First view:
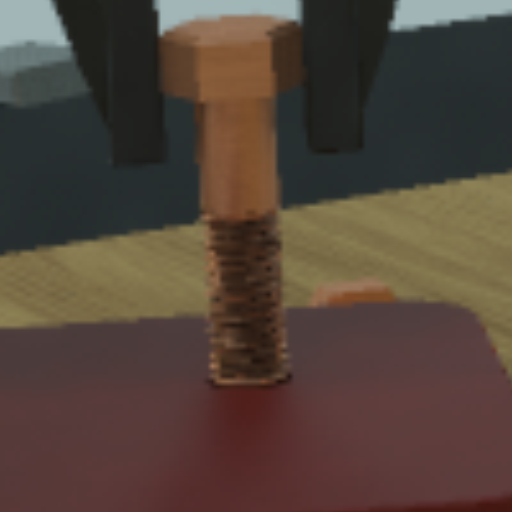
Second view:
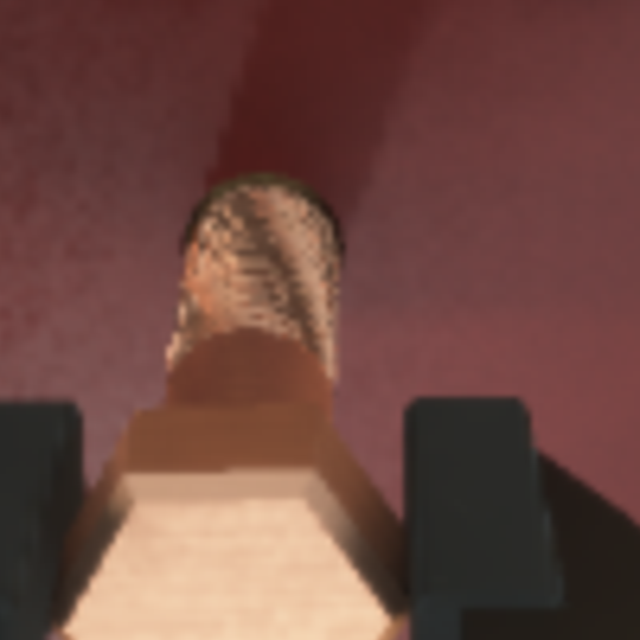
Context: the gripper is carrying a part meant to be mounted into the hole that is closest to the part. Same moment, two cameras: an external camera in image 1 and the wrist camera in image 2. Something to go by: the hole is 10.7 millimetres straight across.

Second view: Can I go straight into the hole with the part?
Yes. It's lined up and straight, so slide it straight in.
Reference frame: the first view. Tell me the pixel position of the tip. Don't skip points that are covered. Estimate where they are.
[250, 378]
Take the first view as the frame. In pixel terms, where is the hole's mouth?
[250, 379]
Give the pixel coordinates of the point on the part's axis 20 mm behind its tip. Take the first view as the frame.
[241, 223]
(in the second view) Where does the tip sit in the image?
[264, 251]
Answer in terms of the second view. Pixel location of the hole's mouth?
[263, 248]
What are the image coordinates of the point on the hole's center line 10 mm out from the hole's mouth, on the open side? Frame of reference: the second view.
[257, 312]
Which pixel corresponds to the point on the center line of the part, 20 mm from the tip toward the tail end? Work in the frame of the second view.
[250, 388]
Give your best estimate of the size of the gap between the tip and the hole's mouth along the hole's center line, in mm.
0.1
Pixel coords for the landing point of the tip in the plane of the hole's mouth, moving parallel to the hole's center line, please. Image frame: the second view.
[264, 250]
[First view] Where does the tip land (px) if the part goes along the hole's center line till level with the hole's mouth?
[250, 379]
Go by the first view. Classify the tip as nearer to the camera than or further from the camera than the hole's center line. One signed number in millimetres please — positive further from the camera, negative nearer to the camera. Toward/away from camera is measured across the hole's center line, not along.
-0.1
